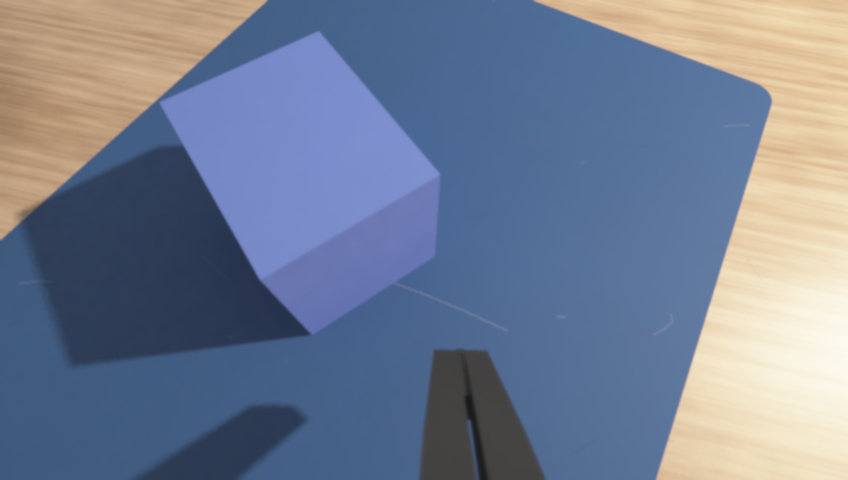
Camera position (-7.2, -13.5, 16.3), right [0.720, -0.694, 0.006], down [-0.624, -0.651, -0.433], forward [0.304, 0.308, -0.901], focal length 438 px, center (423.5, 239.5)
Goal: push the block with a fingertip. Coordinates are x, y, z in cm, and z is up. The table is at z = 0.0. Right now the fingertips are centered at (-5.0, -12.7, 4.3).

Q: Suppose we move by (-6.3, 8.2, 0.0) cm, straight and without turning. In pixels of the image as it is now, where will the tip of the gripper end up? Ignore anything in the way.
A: (96, 305)

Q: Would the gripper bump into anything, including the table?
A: No.

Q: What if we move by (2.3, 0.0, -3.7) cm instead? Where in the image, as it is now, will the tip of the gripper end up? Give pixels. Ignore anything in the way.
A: (495, 333)

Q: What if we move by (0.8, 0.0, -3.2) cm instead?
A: (468, 360)

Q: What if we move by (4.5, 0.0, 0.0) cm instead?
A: (563, 253)
